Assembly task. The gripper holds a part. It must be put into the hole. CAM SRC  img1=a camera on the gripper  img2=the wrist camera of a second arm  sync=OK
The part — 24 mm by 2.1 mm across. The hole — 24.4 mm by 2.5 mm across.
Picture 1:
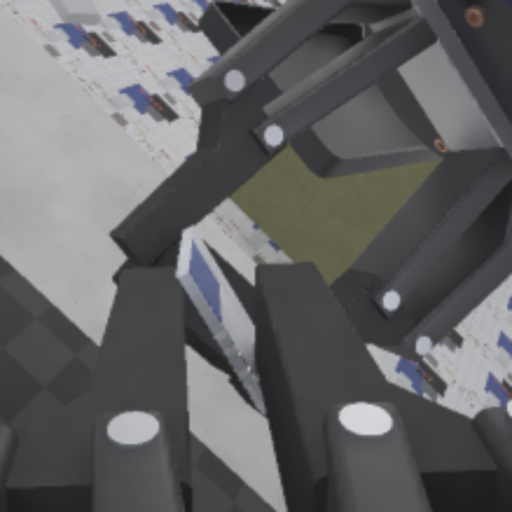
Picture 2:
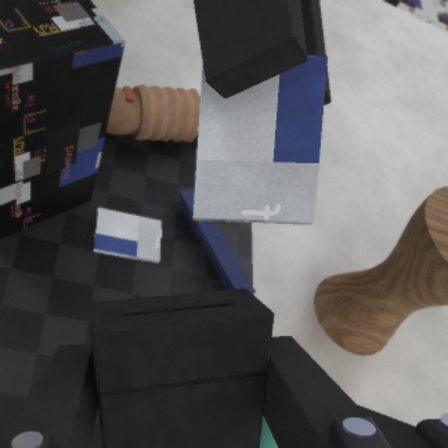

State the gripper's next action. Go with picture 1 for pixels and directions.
Tilt the part's tail end 16° up in the image and 16° away from the camera, pivoting on its leading end. Roll it 17° counterclockwise, as seen from its tail end. Shift the part 6 mm down in the image and 14 mm away from the camera. Then slide it straight in.
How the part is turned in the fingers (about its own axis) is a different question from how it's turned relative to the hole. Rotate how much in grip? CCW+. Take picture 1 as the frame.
-29°
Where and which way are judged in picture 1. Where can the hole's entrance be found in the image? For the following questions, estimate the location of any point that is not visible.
(240, 323)
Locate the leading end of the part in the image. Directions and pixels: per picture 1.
(221, 283)
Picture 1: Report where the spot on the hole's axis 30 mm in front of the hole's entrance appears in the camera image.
(309, 349)
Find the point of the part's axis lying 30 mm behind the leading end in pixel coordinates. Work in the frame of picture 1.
(226, 340)
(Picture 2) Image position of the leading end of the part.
(252, 221)
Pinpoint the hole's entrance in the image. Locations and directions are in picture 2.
(177, 307)
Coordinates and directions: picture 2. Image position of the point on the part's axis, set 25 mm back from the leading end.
(261, 94)
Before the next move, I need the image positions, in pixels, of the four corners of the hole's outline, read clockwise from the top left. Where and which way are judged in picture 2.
(121, 310), (229, 300), (233, 304), (122, 315)
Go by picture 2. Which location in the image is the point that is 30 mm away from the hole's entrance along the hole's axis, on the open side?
(177, 157)
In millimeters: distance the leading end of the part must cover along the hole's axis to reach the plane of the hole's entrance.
17 mm
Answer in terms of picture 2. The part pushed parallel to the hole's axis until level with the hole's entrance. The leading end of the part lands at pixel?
(246, 301)
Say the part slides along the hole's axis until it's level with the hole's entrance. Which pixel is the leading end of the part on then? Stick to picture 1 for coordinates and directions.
(190, 275)
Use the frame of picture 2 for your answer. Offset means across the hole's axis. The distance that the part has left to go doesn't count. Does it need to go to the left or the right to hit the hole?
left
